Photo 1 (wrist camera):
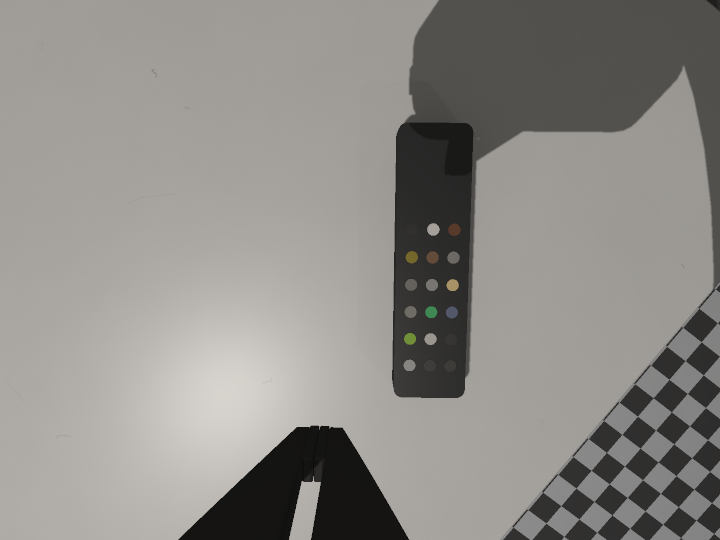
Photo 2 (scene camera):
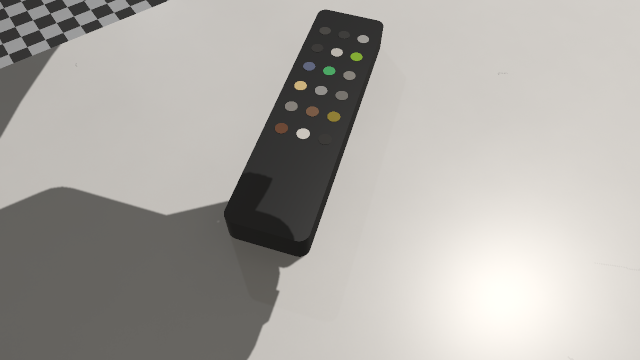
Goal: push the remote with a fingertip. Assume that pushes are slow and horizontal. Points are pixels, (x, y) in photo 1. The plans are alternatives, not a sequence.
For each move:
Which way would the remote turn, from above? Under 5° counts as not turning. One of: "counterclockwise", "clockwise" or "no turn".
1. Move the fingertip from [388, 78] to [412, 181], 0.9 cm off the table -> no turn
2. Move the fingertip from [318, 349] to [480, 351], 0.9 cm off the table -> counterclockwise
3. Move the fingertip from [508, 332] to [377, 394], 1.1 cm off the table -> clockwise
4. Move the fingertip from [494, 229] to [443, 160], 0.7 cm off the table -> counterclockwise
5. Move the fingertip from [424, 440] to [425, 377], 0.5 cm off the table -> no turn
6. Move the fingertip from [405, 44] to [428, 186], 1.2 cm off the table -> no turn
